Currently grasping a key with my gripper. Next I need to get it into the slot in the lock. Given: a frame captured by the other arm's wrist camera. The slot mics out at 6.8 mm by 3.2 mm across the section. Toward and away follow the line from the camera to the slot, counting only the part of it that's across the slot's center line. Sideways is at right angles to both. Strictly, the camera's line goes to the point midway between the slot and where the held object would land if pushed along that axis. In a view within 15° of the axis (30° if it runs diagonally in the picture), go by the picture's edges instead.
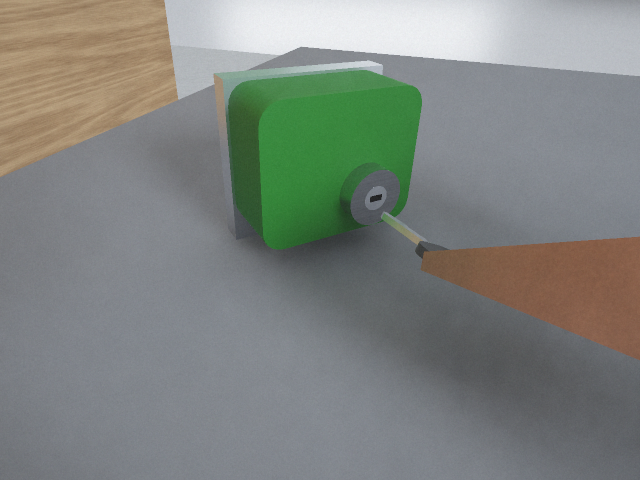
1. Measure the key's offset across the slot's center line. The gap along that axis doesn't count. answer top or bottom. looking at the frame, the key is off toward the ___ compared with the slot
bottom
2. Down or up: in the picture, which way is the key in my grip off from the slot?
down
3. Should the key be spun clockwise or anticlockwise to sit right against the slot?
anticlockwise
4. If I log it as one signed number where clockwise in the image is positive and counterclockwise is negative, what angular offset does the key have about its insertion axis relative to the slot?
28°
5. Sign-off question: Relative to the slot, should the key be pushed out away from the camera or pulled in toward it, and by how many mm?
Out away from the camera, 5.0 mm
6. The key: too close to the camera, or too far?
Too close
